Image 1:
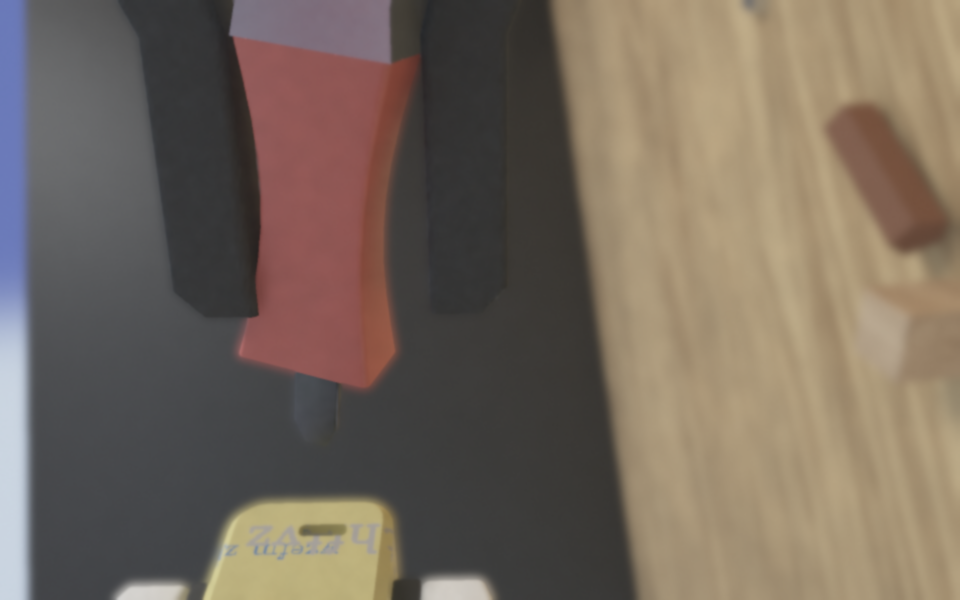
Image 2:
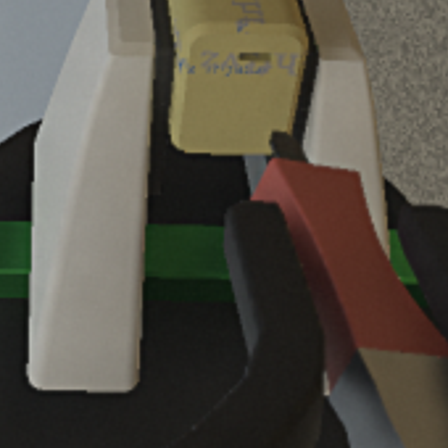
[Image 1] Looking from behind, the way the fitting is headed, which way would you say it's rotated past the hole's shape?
Clockwise.
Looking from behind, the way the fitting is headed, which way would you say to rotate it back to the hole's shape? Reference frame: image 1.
Counterclockwise.
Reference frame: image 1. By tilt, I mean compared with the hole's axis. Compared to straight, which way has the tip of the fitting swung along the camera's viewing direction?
Toward the camera
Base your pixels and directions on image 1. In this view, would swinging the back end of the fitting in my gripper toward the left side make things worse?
No
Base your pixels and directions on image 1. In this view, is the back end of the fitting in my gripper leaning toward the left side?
No
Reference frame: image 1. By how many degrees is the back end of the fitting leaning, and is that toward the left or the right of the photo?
9°, toward the right.
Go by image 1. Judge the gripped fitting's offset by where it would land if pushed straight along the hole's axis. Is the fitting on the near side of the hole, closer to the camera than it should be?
Yes
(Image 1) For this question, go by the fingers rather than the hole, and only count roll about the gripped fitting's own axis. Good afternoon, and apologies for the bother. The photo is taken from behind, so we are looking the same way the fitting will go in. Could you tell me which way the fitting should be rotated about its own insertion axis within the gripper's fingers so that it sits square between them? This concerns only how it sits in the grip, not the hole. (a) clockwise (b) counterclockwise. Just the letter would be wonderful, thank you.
b
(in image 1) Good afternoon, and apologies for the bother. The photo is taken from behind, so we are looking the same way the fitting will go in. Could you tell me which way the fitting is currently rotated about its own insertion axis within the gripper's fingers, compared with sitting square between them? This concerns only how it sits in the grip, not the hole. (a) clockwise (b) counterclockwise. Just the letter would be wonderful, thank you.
a
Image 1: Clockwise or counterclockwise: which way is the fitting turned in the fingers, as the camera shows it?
clockwise
